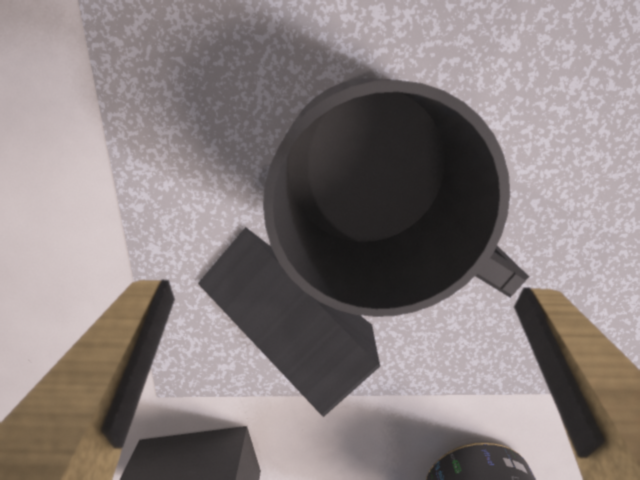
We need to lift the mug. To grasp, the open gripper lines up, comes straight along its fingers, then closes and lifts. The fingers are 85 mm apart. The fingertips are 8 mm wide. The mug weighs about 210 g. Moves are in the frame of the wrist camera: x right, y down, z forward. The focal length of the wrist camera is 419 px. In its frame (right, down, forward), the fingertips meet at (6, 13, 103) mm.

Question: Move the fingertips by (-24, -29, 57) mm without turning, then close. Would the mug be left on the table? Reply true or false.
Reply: false
